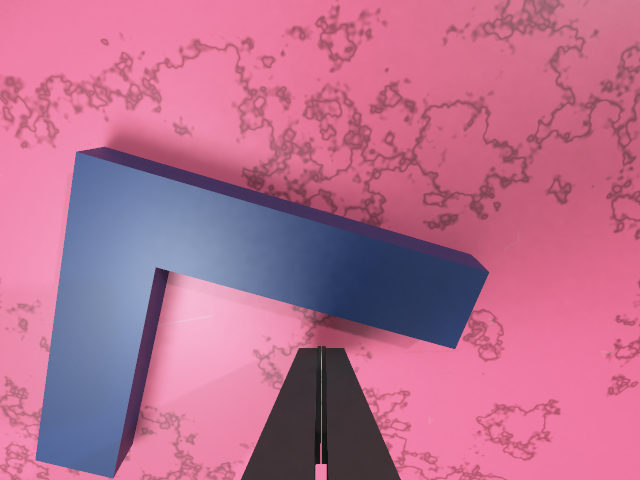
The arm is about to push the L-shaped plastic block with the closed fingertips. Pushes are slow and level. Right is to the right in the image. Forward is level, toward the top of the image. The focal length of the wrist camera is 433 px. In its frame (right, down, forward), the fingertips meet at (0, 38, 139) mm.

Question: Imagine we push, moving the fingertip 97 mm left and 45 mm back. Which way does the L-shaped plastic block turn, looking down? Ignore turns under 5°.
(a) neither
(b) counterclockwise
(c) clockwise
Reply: c

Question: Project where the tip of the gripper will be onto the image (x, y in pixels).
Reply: (47, 469)

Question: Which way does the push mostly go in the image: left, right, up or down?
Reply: left

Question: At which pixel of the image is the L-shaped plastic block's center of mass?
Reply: (205, 294)

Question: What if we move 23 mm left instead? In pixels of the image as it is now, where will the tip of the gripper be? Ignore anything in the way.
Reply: (250, 358)
